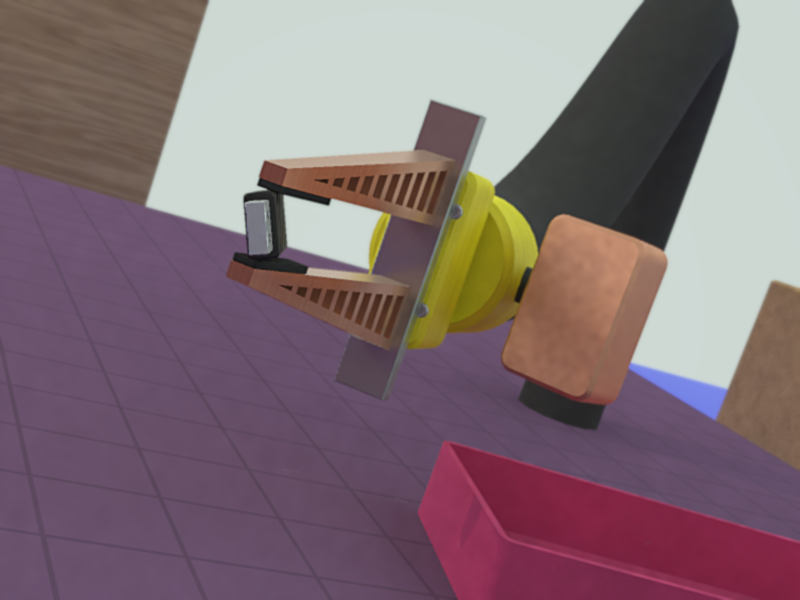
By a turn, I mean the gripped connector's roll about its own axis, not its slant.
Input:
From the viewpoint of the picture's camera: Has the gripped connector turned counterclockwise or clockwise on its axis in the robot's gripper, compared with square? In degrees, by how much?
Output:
23° counterclockwise
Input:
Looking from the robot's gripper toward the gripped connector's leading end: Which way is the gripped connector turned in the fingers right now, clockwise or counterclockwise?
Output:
Clockwise
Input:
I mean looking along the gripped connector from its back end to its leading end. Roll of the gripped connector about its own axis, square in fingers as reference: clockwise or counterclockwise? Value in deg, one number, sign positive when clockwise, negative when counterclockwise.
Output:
23
